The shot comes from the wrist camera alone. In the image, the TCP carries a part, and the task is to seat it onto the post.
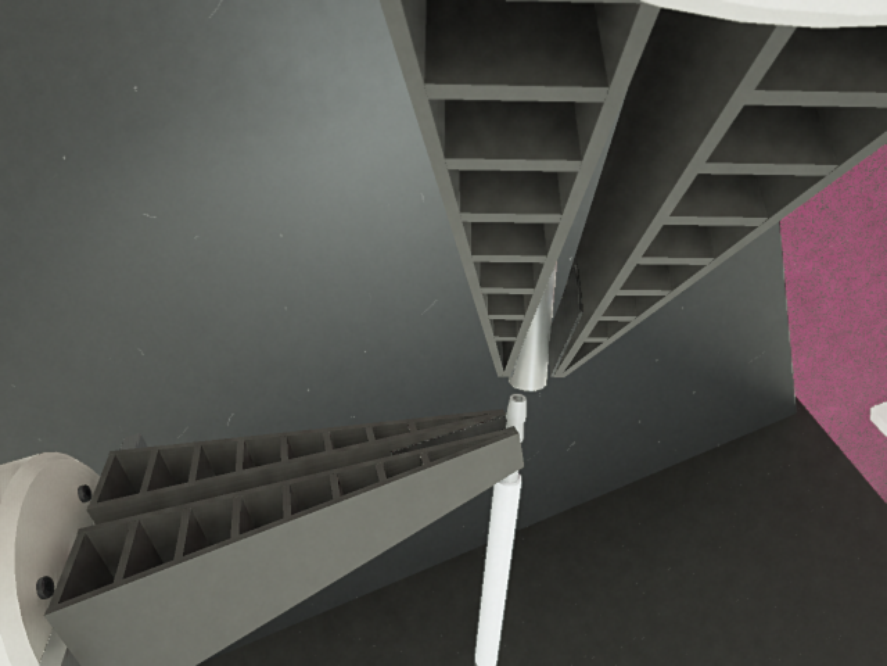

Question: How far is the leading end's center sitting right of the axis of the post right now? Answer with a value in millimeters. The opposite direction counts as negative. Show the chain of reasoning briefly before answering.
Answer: Leading end at [527, 382], post at [518, 398]
Gap along the axis ≈ 5.4 mm
Pushed straight on, it lands at [525, 398]
Its miss has a component of 7.2 px right
Scale that way ≈ 3.51 px/mm
Offset = 7.2 / 3.51 = 2.1 mm
=> 2.1
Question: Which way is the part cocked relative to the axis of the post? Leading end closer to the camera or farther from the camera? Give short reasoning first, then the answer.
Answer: If it were straight, the part would be seen about 59° from end-on
It's seen about 64° from end-on
Its tail end leans 64 - 59 = 5° farther from the camera, so its leading end points closer to the camera
=> Closer
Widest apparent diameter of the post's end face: 16 px
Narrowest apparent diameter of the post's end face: 8 px
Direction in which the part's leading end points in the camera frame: [-0.02, 0.93, 0.37]
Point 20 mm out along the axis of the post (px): [525, 336]
